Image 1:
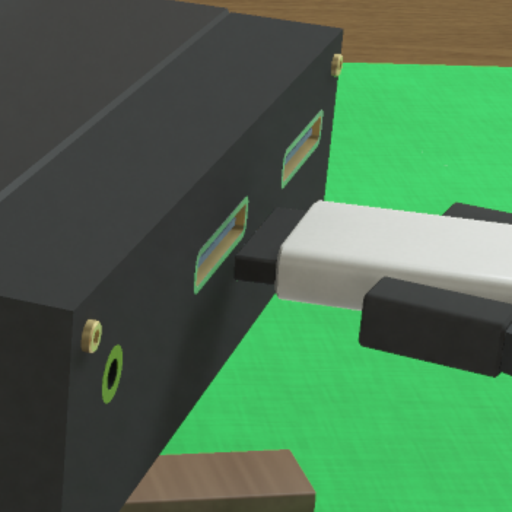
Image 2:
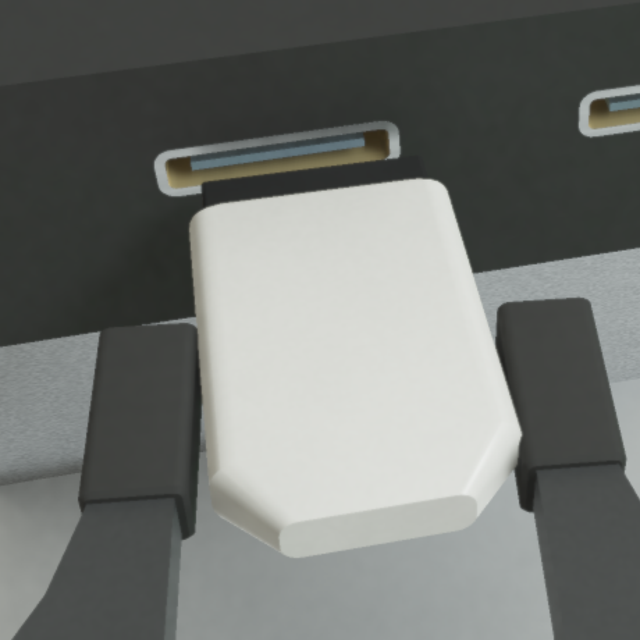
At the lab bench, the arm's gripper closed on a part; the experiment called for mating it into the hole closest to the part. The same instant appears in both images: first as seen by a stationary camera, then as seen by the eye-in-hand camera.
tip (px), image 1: x=255, y=242
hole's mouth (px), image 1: x=221, y=243
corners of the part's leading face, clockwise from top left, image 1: x=275, y=205, x=274, y=230, x=233, y=281, x=234, y=255
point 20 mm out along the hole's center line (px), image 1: x=350, y=268
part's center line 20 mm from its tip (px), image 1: x=384, y=259
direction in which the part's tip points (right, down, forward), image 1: [-0.93, -0.13, 0.33]
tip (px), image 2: x=313, y=180
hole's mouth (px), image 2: x=279, y=158
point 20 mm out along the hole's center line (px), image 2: x=296, y=284
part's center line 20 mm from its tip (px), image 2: x=337, y=303
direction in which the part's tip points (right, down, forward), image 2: [-0.20, -0.59, 0.78]
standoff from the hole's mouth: 4 mm
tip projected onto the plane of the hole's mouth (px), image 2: x=309, y=155
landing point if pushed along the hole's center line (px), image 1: x=228, y=236

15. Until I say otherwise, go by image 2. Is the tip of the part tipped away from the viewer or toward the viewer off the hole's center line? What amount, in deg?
3° away

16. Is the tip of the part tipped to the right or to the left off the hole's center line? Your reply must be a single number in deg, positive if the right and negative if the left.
-1

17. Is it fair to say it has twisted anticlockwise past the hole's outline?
No

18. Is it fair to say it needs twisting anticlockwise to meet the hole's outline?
Yes

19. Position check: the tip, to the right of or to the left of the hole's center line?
right
